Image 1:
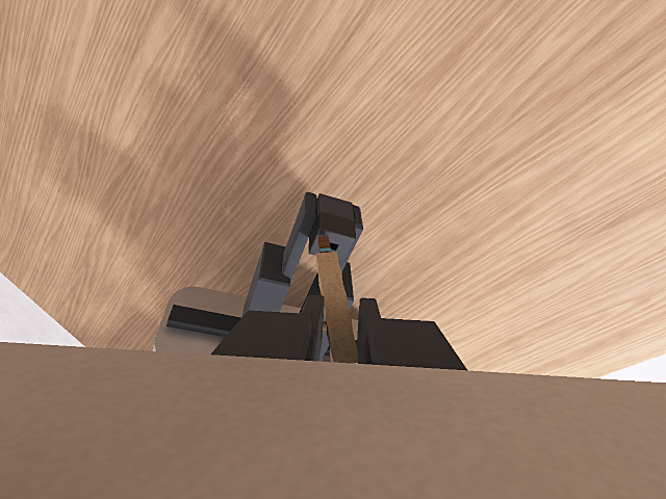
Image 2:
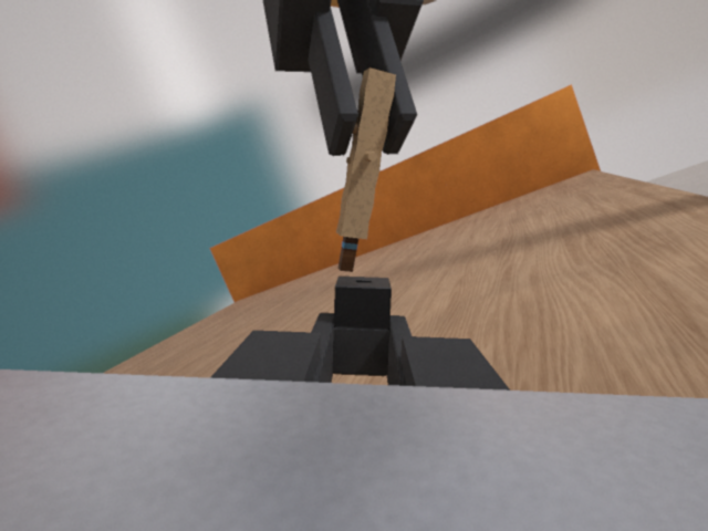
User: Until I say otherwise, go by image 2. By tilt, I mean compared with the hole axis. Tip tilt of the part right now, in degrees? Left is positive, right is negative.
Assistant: +8.0°

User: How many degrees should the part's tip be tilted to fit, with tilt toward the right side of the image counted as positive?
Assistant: 8.0°

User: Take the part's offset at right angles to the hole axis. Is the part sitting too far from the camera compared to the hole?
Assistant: Yes

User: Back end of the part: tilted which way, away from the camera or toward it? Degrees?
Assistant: Toward the camera, 3.0°

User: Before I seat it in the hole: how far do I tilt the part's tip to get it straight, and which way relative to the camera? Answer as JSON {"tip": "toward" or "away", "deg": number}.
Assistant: {"tip": "toward", "deg": 3.0}

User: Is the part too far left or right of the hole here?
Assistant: left
